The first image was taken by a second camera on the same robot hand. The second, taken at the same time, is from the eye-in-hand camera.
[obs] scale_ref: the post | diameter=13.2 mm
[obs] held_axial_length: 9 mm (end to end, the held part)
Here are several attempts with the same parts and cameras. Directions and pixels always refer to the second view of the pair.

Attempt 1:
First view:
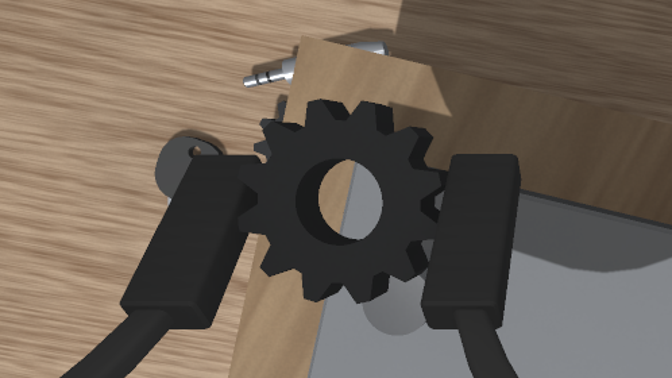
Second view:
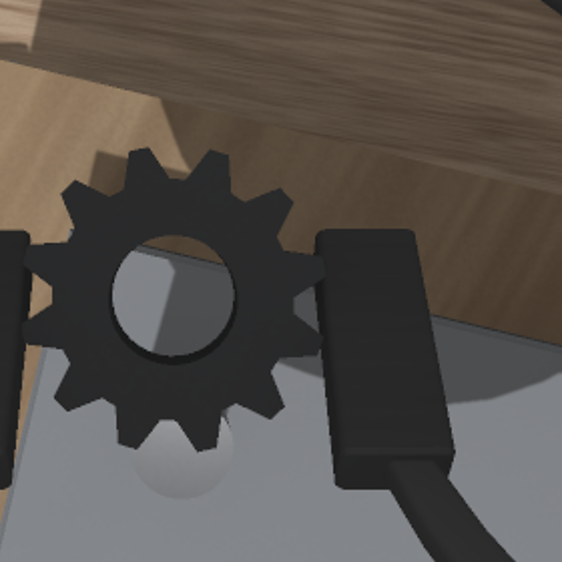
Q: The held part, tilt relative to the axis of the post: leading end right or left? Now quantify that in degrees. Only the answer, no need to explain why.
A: 0 deg

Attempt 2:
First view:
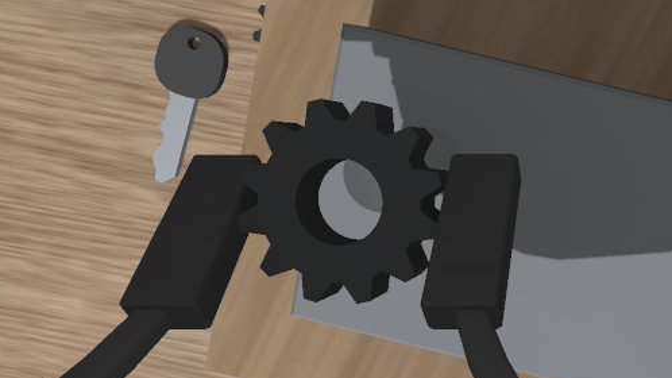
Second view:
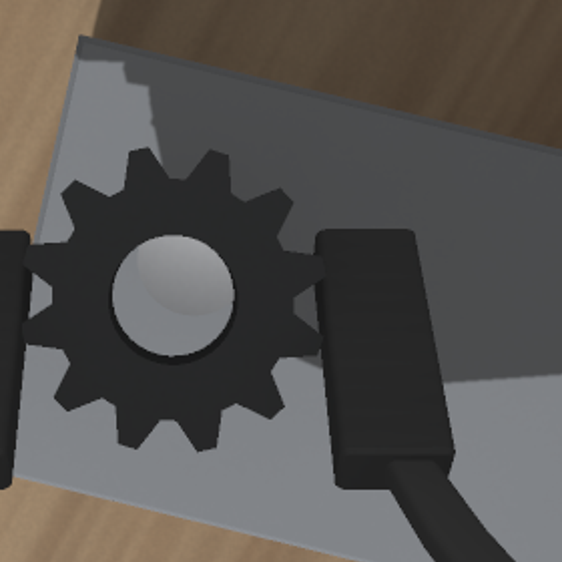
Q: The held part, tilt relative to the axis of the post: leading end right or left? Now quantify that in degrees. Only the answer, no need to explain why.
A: 3 deg left

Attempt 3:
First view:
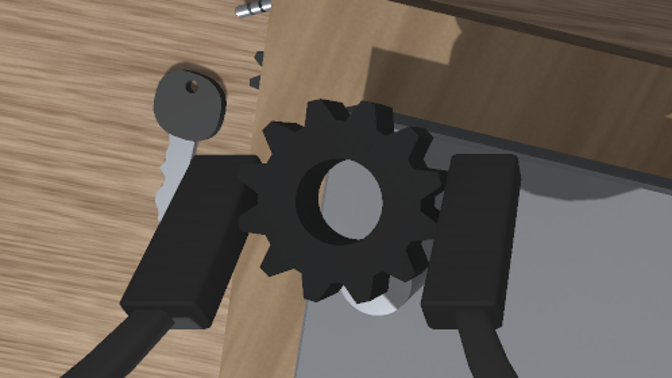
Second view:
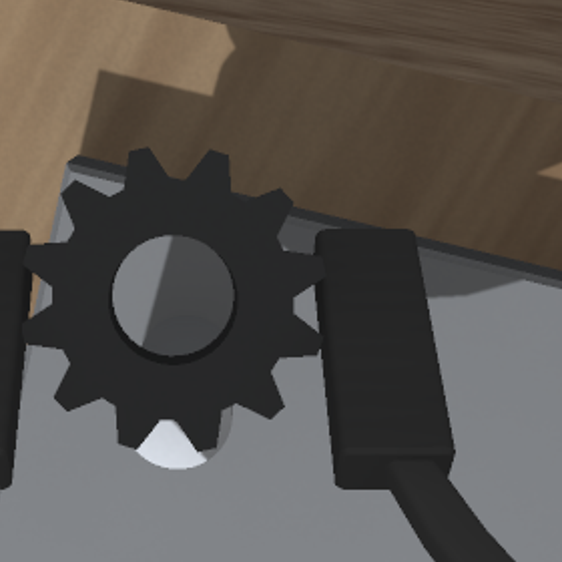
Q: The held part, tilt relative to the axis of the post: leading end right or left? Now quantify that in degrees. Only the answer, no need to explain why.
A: 3 deg left

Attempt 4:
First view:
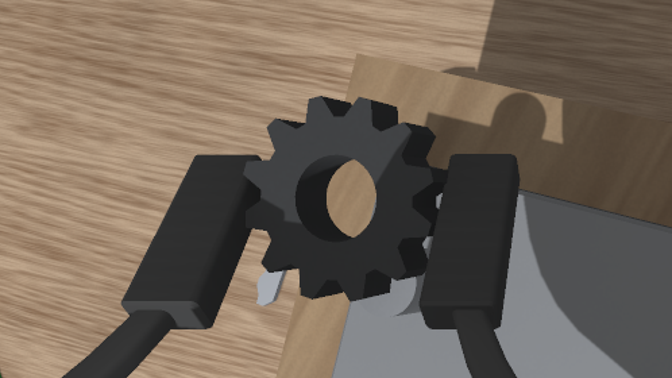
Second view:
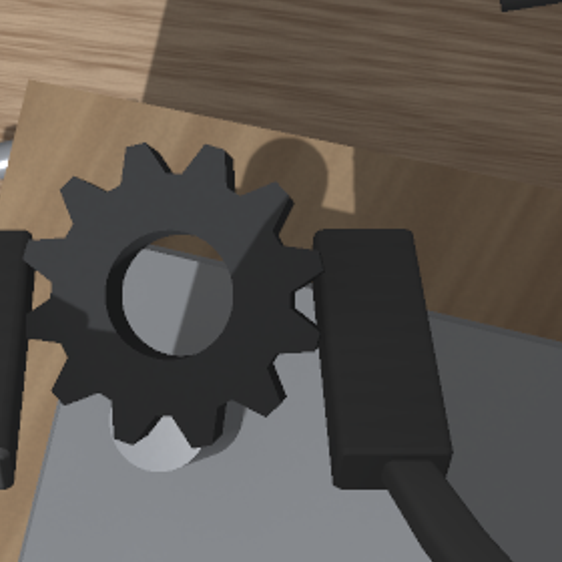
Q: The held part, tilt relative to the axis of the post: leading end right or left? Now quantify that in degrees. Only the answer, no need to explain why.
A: 4 deg left

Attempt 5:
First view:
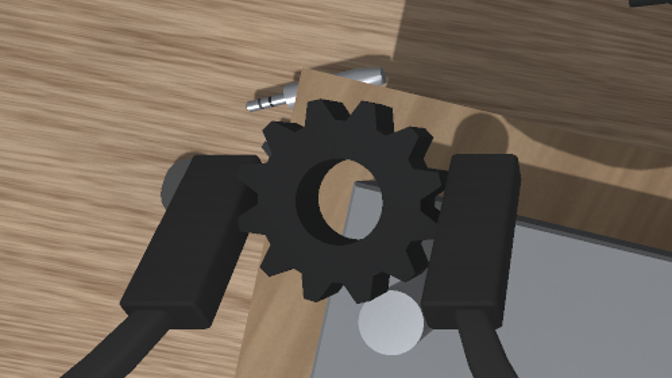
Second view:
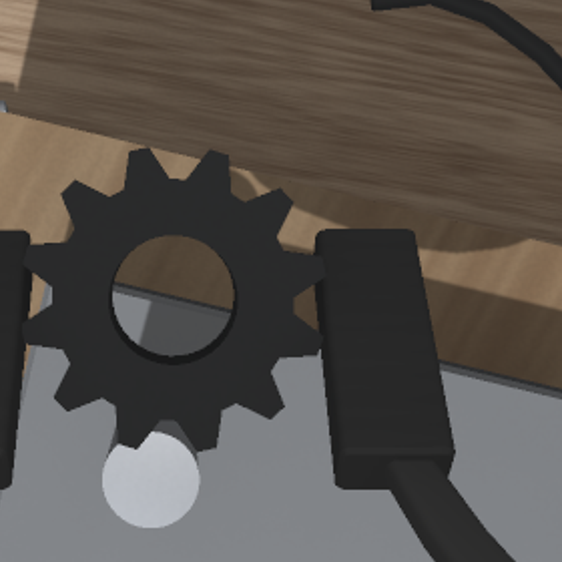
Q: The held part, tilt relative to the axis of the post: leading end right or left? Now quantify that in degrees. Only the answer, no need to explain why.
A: 0 deg
